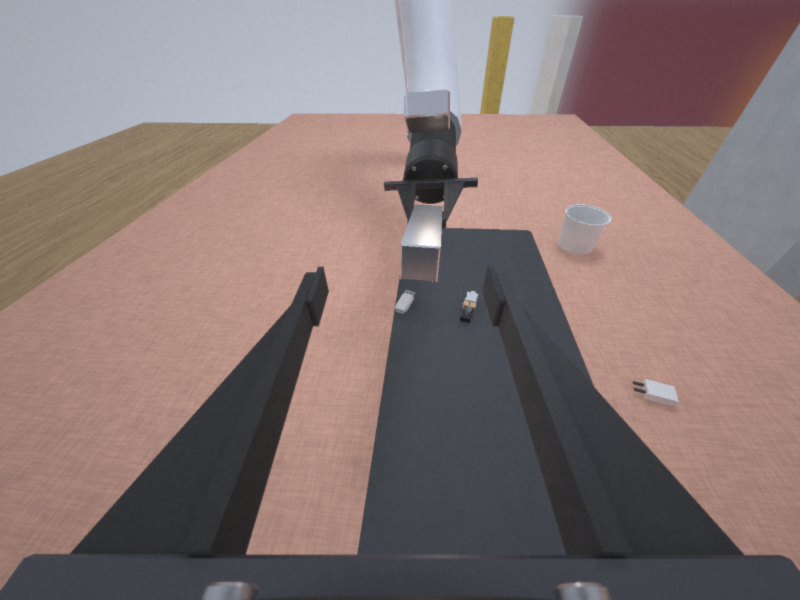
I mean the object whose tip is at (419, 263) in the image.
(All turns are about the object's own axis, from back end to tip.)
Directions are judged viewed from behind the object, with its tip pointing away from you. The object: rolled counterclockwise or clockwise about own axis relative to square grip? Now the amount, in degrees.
Counterclockwise, 5.6 degrees
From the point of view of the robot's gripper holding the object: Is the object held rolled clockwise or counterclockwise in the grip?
Counterclockwise
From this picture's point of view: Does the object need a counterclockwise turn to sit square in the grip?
Yes
